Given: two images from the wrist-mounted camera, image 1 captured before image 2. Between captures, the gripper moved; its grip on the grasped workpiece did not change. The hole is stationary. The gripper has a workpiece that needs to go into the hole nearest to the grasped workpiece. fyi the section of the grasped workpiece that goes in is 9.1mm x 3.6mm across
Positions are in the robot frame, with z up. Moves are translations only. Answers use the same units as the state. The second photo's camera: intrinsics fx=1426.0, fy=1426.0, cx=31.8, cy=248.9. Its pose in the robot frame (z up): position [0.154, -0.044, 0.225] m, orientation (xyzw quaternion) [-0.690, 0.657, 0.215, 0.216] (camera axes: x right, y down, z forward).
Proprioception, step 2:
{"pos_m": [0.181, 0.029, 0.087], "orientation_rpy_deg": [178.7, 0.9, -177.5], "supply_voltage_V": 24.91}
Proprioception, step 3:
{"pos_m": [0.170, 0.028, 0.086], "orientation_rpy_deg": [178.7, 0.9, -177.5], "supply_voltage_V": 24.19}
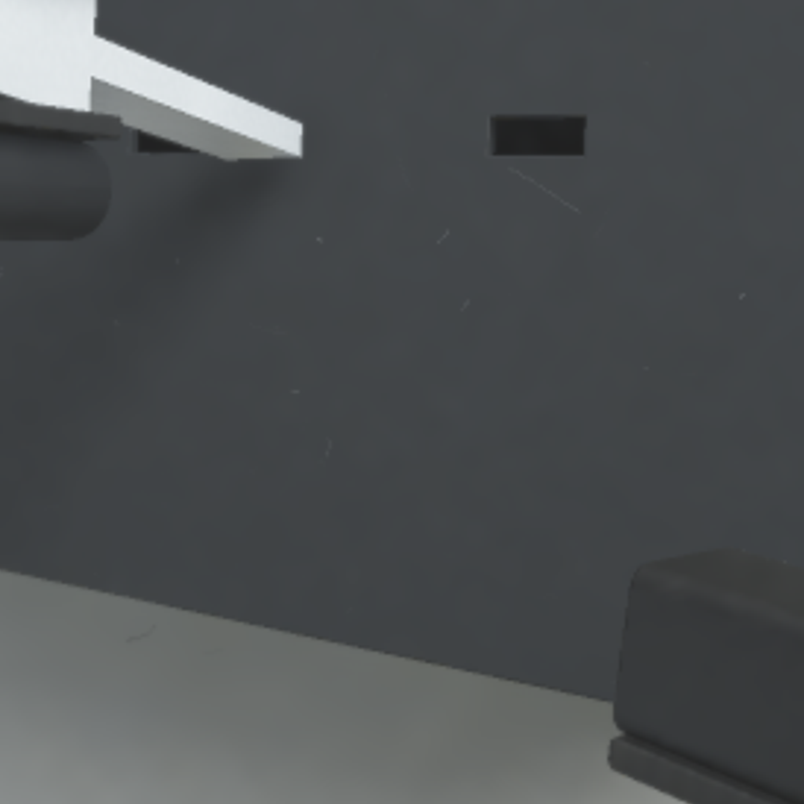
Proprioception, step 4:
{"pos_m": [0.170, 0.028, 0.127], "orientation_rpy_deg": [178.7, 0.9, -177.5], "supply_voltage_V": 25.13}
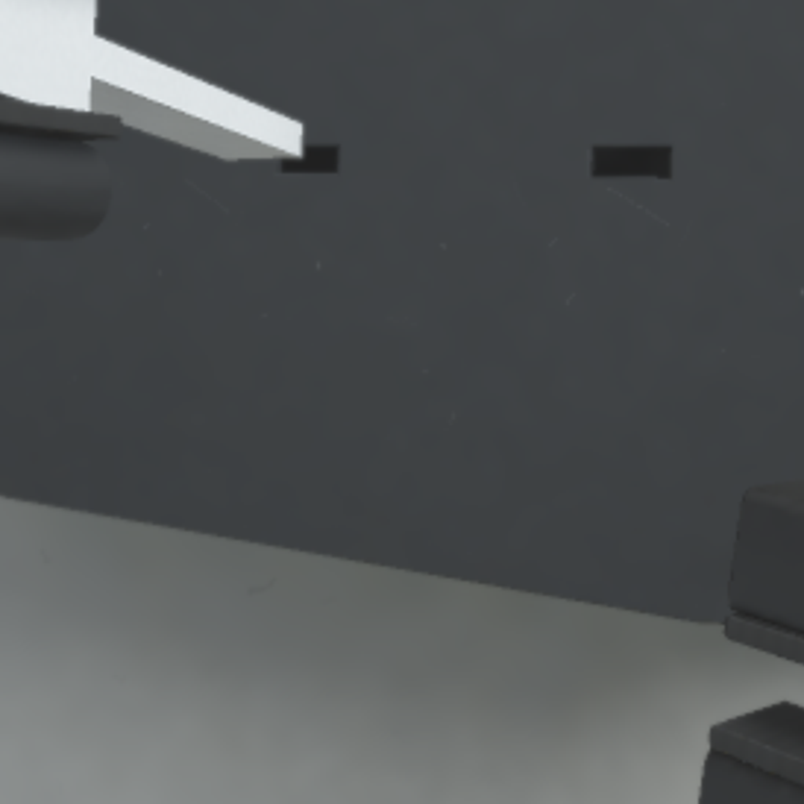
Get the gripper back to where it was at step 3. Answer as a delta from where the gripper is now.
[0.000, 0.000, -0.041]
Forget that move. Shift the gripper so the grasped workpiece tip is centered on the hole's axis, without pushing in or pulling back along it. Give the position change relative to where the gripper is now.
[0.001, 0.015, 0.000]
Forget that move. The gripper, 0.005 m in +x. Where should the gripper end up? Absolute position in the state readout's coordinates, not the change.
[0.175, 0.028, 0.127]
